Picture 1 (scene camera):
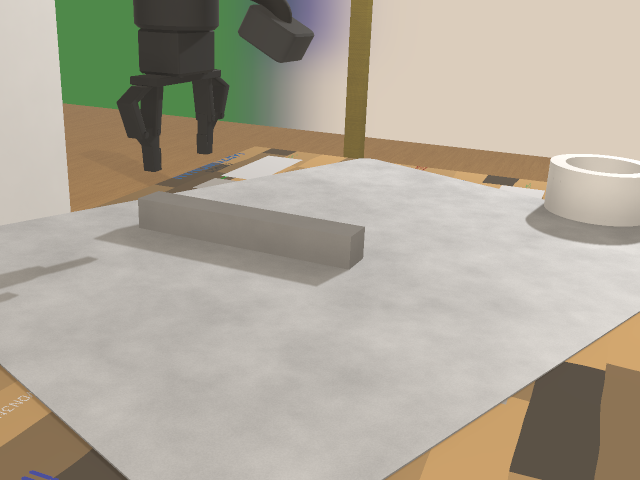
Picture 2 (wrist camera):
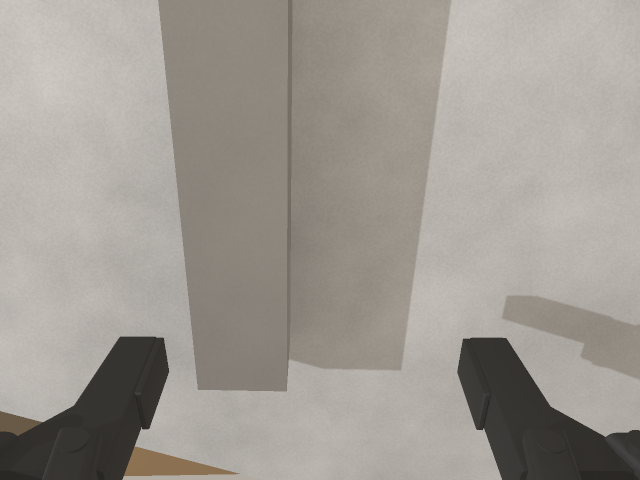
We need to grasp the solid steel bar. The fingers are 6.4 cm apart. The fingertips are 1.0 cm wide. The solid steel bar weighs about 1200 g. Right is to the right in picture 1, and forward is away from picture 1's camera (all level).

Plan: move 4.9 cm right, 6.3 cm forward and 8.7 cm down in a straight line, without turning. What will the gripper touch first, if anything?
The solid steel bar
